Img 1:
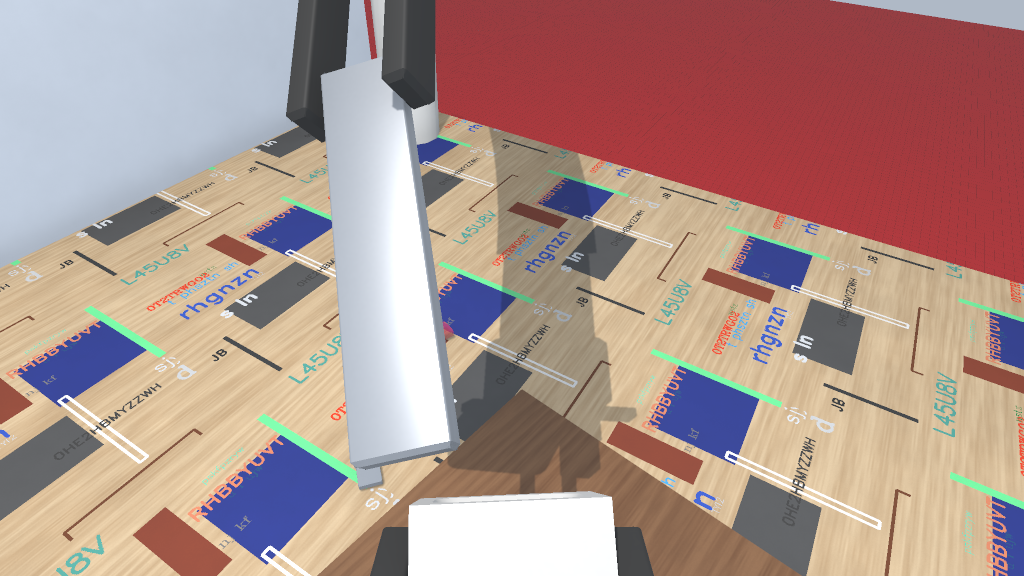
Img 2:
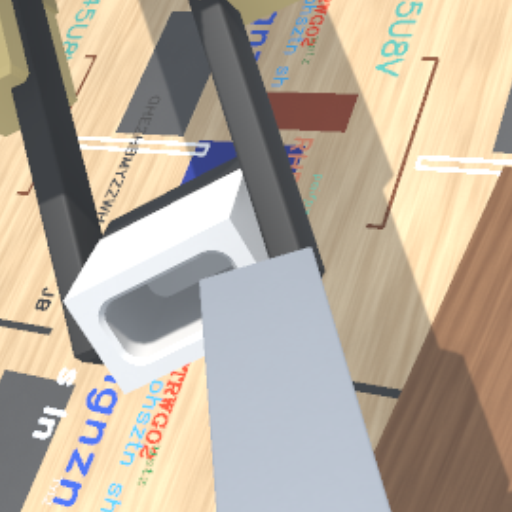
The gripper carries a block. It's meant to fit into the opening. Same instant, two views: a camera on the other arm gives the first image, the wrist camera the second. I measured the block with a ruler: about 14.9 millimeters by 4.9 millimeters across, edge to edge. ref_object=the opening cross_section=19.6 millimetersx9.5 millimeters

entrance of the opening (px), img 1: (508, 497)
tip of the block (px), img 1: (406, 459)
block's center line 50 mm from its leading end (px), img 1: (373, 164)
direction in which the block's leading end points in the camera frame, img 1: [0.18, 0.91, -0.38]
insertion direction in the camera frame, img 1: [0.04, 0.96, -0.28]
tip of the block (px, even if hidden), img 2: (259, 276)
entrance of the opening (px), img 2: (175, 308)
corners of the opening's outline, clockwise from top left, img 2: (96, 310), (220, 248), (255, 306), (132, 366)
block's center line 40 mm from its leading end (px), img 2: (295, 465)
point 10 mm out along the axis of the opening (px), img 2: (162, 343)
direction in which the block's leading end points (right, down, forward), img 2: [-0.14, -0.32, 0.94]
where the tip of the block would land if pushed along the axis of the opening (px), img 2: (263, 258)
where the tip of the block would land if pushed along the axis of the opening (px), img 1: (406, 502)
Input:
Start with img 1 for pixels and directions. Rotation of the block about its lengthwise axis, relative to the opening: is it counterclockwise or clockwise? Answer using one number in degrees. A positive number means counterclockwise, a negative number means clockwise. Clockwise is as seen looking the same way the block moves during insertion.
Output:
-14
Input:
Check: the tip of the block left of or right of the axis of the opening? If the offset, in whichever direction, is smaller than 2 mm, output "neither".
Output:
left
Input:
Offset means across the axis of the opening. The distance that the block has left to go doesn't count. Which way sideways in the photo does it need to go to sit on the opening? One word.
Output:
right
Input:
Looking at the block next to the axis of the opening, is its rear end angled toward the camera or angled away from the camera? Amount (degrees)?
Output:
away, 7 deg
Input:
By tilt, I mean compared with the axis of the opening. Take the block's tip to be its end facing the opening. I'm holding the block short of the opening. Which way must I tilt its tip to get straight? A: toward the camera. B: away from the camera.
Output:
B
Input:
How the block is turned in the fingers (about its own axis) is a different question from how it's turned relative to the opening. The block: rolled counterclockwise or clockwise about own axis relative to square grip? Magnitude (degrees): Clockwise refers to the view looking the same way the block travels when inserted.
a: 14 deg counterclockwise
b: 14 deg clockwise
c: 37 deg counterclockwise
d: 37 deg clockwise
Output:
a
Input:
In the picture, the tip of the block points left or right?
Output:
right
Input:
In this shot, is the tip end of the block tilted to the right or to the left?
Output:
It's tilted to the right.
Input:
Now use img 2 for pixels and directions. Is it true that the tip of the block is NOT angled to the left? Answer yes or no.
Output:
no
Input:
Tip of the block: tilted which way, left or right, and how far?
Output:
10° to the left
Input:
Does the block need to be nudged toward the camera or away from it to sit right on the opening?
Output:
Away from it
